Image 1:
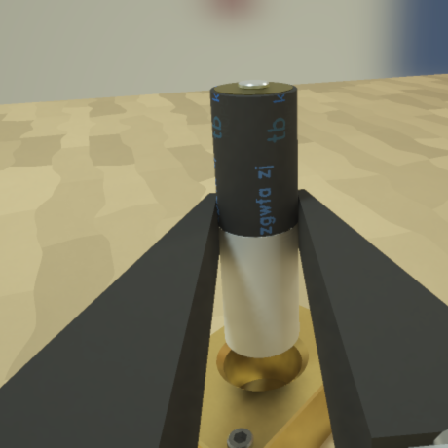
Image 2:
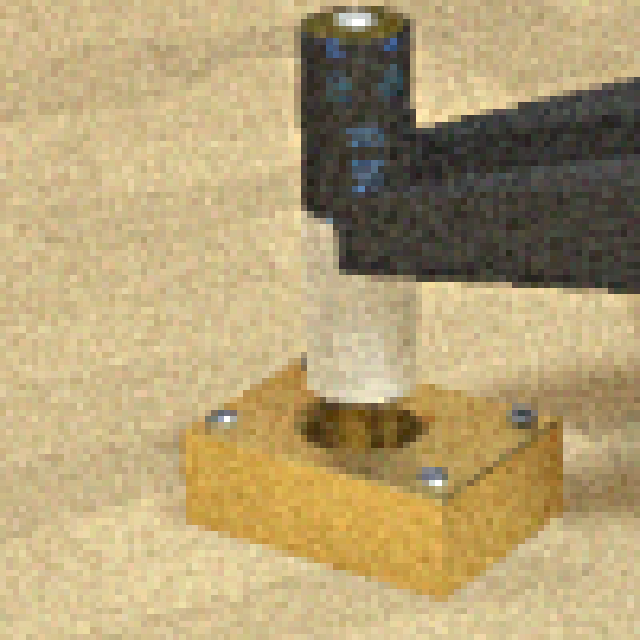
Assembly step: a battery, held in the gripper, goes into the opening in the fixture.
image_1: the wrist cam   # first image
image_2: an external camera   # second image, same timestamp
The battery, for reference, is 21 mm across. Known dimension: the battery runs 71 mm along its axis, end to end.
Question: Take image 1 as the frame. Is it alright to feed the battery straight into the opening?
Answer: Yes. It's lined up and straight, so push it straight in.
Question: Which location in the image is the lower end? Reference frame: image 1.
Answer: [262, 333]
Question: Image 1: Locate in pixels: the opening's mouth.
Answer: [262, 356]
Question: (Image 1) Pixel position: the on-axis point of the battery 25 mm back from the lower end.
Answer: [259, 254]
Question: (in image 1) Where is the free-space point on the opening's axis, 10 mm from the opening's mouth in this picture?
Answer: [261, 326]
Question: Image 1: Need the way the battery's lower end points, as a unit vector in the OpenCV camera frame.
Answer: [0.01, 0.95, 0.30]
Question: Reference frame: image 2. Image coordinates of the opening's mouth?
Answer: [363, 421]
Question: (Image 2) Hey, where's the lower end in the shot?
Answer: [363, 380]
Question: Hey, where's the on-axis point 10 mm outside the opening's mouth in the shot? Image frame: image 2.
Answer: [361, 371]
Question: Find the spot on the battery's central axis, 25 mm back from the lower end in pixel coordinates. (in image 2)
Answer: [360, 255]
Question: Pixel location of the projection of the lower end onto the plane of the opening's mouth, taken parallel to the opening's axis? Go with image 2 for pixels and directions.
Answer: [364, 420]
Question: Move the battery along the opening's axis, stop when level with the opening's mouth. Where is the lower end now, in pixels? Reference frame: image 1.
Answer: [263, 357]
